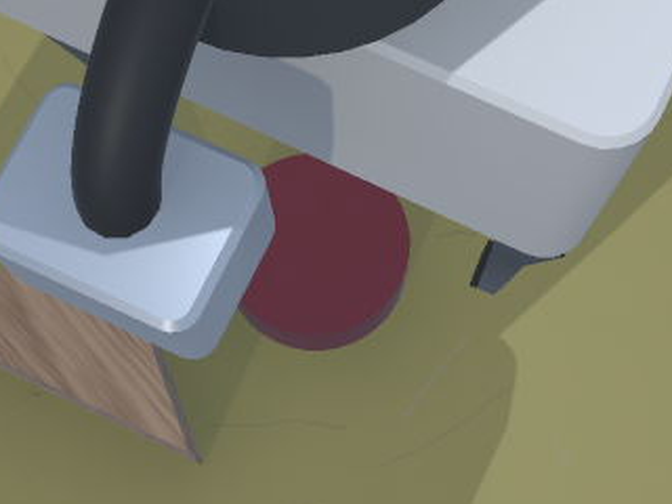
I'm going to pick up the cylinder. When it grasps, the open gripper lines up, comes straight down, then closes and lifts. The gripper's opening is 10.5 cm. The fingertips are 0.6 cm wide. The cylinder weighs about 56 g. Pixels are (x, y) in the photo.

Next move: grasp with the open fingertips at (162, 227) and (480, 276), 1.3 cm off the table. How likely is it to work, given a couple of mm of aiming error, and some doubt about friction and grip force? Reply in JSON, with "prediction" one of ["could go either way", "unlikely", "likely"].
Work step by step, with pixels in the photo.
Way in: clear.
The fingers overlap it by 0.8 cm from their tips.
Width at the pads: 6.0 cm
Once gripped, the pads press on it head-on.
Weight: about 56 g
Center of mass: (315, 252), 0.2 cm horizontally from the middle of where it's gripped
The pads can hold that.
Answer: {"prediction": "likely"}
